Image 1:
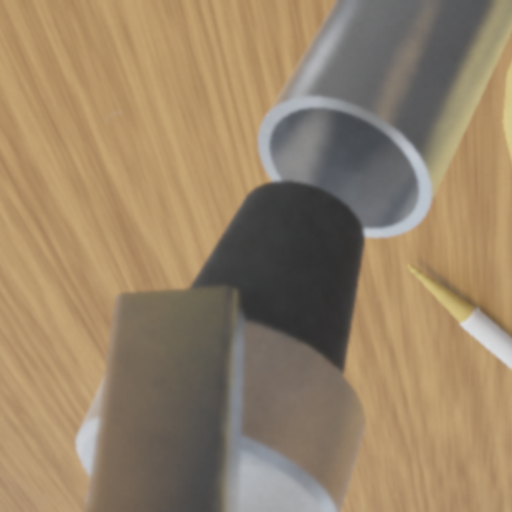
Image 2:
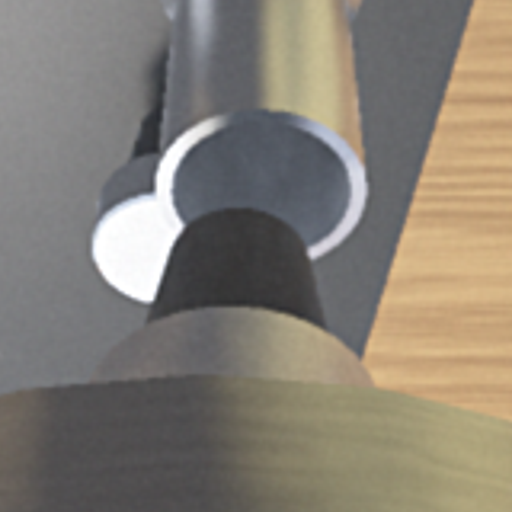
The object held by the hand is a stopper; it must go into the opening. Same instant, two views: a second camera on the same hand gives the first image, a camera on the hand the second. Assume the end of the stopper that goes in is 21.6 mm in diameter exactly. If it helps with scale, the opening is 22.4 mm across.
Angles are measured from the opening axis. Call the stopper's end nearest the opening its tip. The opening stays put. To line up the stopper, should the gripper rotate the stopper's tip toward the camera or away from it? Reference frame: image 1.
Rotate the tip 3° toward the camera.
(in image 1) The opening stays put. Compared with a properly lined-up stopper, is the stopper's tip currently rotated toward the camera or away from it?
The tip is rotated 3° away from the camera.
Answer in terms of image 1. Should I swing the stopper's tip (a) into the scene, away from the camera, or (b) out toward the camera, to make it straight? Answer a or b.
b
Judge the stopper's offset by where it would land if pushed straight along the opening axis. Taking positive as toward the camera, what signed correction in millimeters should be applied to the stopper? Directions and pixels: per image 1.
-2.3 mm
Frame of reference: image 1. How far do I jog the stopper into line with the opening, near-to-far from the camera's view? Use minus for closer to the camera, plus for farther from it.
+2.3 mm
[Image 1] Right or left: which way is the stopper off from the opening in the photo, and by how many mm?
Left, 1.2 mm
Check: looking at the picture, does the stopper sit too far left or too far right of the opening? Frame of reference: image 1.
Too far left
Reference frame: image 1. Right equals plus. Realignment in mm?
1.2 mm
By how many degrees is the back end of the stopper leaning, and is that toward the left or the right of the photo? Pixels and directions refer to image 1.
6°, toward the right.
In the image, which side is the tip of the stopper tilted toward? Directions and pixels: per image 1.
Left
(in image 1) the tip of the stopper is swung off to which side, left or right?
left
